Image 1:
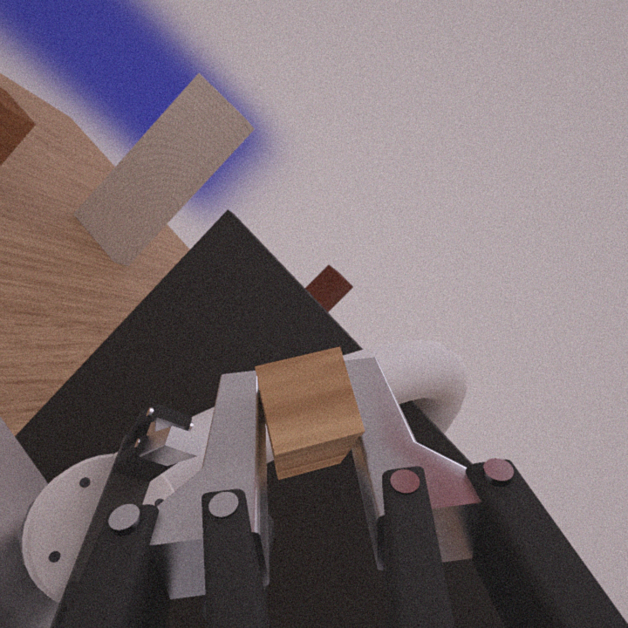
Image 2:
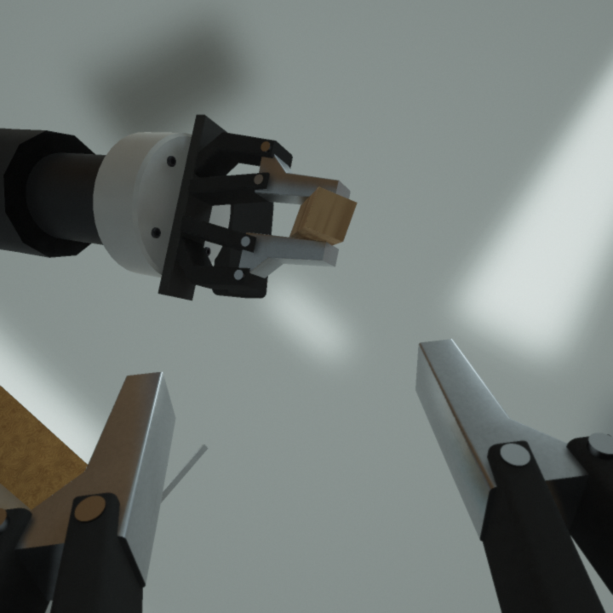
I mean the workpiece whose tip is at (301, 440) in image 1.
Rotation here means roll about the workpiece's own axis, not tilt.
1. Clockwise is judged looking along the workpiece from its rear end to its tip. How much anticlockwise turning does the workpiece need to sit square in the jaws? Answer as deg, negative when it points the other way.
-8
